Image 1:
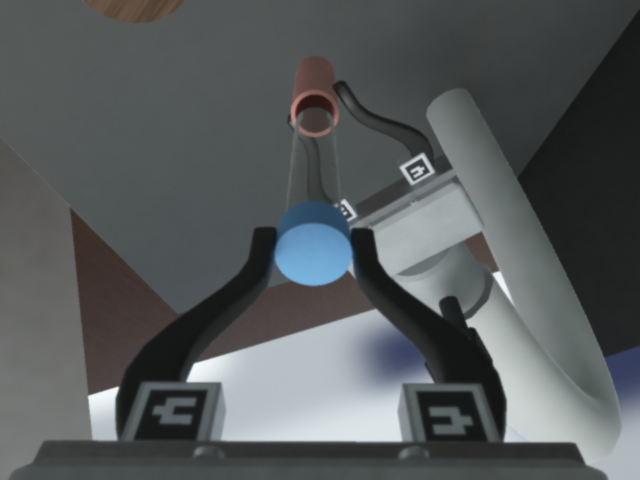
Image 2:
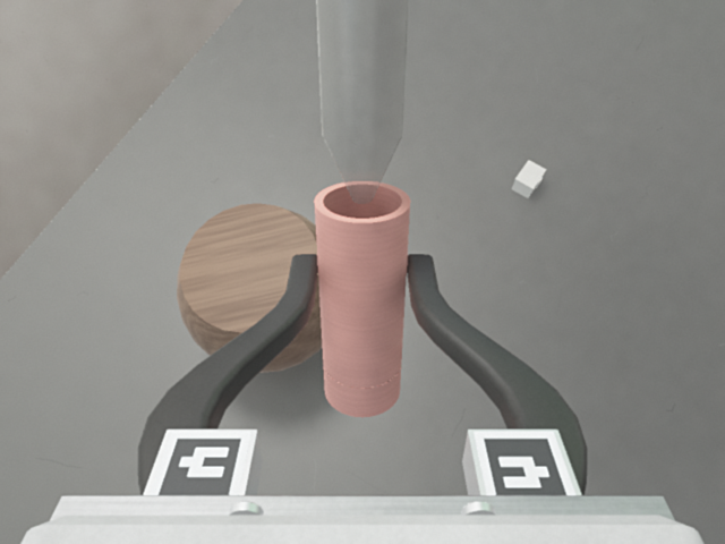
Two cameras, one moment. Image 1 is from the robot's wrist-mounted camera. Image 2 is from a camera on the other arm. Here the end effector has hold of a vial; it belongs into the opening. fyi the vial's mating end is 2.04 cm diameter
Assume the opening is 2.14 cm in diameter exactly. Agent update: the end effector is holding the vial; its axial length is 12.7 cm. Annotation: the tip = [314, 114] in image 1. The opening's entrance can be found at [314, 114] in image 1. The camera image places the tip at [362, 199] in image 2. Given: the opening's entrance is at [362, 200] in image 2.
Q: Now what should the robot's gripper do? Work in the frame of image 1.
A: It's lined up and straight, so slide it straight in.
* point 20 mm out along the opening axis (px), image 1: [314, 128]
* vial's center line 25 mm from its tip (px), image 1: [314, 132]
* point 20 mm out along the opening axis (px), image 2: [362, 127]
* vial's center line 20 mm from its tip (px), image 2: [362, 126]
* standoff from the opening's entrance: 0.2 mm
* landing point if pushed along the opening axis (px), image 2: [362, 200]
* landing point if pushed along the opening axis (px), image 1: [314, 114]
